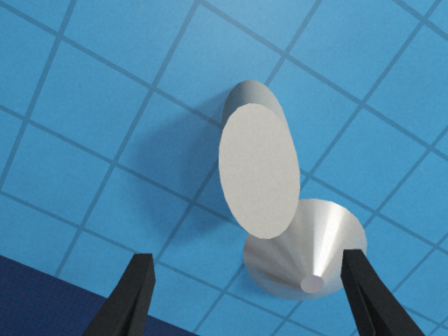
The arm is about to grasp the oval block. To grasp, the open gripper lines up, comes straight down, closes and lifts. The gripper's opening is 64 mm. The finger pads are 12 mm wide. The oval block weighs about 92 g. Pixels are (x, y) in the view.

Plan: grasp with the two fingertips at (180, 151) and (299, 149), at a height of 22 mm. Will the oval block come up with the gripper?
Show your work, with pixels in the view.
Way in: clear.
The fingers overlap it by 22 mm from their tips.
Width at the pads: 40 mm
Once gripped, the pads press on it head-on.
Weight: about 92 g
Center of mass: (258, 158), 5 mm horizontally from the middle of where it's gripped
The pads can hold that.
Answer: Yes
